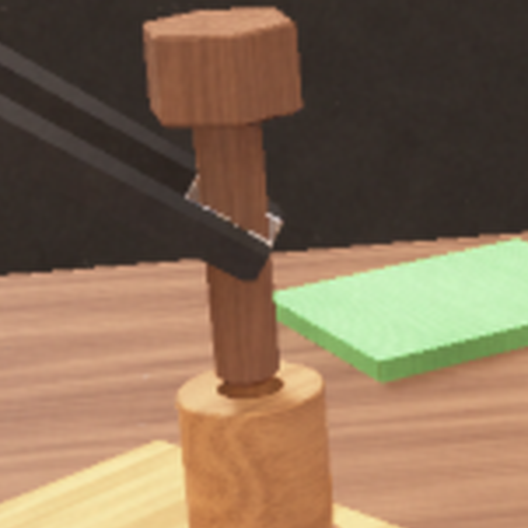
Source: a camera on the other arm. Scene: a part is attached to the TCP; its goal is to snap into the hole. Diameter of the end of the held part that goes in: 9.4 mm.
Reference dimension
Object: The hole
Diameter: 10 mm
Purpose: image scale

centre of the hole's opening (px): x=250, y=386
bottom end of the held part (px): x=248, y=379
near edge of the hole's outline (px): x=251, y=399
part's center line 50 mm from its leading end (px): x=219, y=40
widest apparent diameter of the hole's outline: 68 px
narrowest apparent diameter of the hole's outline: 24 px
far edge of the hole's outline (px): x=249, y=375
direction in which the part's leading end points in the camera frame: [0.05, 0.97, 0.25]
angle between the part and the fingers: 58°
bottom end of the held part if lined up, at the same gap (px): x=249, y=371
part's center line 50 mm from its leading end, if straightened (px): x=221, y=38
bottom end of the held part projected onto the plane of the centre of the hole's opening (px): x=249, y=394
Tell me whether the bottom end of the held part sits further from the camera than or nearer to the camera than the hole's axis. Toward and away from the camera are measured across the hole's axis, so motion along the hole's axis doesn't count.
nearer
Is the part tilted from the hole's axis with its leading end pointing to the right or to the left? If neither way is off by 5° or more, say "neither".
neither
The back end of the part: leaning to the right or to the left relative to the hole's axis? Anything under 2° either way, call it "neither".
neither
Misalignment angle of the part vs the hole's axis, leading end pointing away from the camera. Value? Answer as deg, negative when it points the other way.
2
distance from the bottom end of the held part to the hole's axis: 3.2 mm
